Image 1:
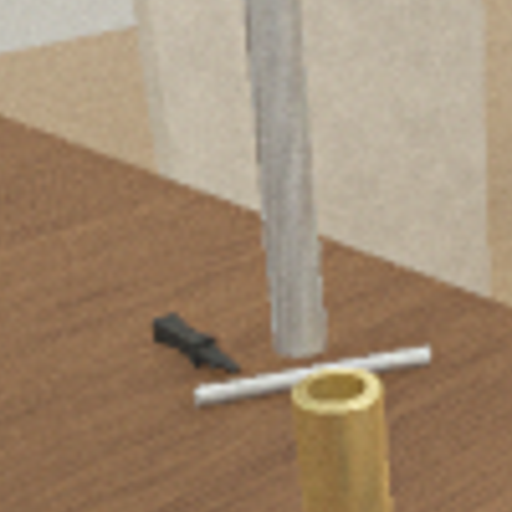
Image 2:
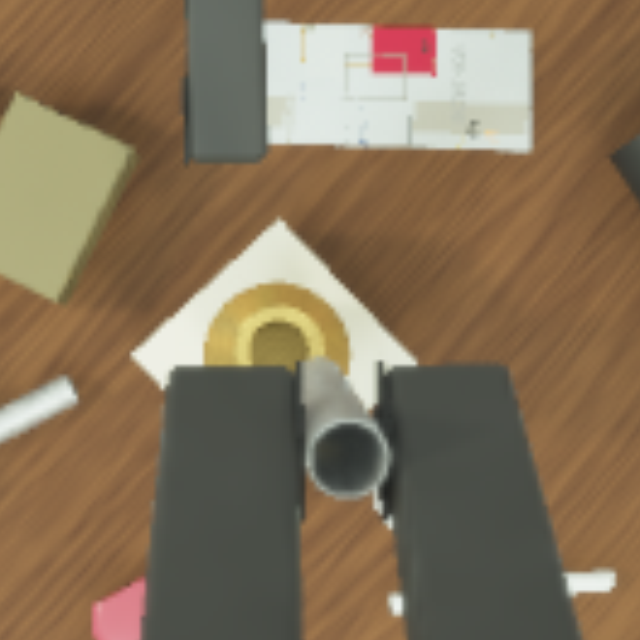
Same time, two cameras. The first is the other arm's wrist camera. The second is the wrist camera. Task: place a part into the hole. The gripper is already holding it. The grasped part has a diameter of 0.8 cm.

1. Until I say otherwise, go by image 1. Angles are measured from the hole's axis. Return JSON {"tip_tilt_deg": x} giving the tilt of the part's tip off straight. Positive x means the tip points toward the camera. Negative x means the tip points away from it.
{"tip_tilt_deg": 4}

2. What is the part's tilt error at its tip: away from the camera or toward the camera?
The tip is off by 4° toward the camera.

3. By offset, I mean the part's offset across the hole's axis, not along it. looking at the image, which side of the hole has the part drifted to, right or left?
left

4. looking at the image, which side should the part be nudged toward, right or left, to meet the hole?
right

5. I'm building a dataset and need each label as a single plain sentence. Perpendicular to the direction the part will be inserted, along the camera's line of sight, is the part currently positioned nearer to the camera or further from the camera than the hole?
It is positioned further from the camera.
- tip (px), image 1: (300, 347)
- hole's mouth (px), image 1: (336, 387)
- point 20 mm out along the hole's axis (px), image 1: (325, 266)
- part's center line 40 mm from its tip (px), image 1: (278, 84)
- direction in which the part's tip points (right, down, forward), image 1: [0.01, 0.90, 0.43]
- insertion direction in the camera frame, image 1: [0.01, 0.87, 0.49]
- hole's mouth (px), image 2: (278, 350)
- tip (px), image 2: (318, 382)
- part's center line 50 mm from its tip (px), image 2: (330, 413)
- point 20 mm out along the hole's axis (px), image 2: (280, 347)
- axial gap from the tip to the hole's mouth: 0.0043 m
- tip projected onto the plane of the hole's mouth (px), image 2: (318, 382)
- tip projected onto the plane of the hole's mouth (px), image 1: (303, 371)
